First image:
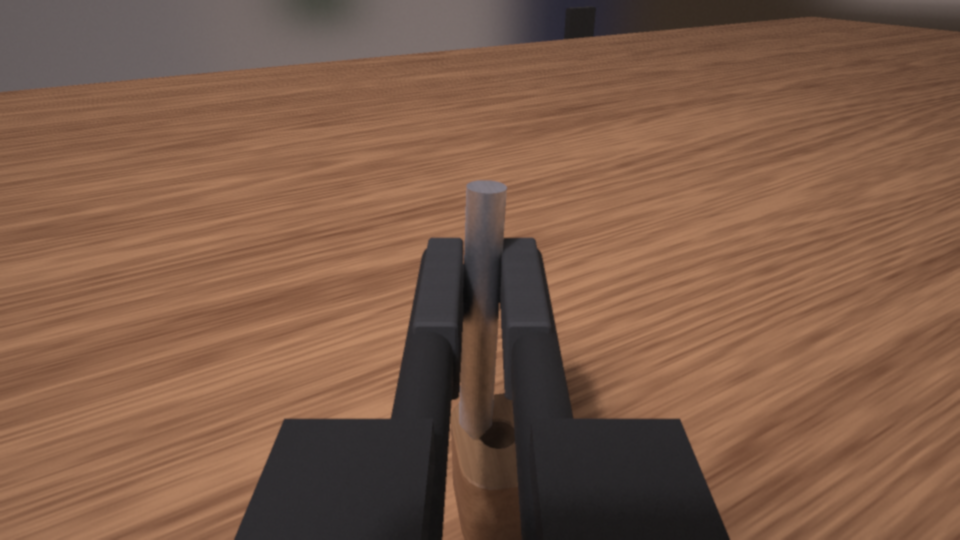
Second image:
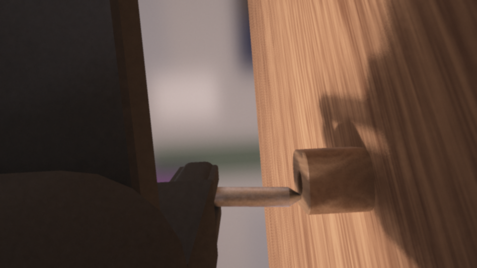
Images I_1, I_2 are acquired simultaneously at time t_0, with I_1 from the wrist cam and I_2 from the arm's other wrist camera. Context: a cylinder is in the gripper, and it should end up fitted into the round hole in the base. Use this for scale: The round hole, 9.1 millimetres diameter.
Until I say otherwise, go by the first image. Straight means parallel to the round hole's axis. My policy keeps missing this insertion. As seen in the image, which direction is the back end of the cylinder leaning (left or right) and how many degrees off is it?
Right, 2.3 degrees
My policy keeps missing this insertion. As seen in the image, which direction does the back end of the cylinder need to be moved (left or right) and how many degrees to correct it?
Left, 2.3 degrees
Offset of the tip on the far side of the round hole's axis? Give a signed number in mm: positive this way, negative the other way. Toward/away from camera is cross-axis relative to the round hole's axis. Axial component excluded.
-1
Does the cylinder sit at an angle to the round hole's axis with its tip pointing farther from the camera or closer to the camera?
closer
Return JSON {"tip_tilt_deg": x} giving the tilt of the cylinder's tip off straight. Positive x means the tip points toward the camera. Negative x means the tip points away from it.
{"tip_tilt_deg": 2.8}
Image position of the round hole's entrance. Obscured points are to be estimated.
(498, 433)
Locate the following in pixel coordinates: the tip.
(475, 436)
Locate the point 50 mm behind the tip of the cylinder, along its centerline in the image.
(483, 247)
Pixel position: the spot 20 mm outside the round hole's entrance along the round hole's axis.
(499, 368)
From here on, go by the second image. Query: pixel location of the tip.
(300, 196)
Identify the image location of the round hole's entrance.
(299, 182)
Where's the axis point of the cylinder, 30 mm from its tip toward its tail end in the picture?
(226, 196)
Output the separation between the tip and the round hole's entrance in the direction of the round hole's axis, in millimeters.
0 mm
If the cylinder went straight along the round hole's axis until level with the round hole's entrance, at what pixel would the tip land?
(300, 196)
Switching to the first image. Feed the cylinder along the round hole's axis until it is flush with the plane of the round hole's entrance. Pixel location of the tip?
(475, 437)
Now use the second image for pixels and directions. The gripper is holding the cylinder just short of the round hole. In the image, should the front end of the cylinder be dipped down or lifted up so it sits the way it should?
up
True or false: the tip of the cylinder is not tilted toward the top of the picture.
True
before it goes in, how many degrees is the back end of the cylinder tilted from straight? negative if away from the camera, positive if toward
-1.7°
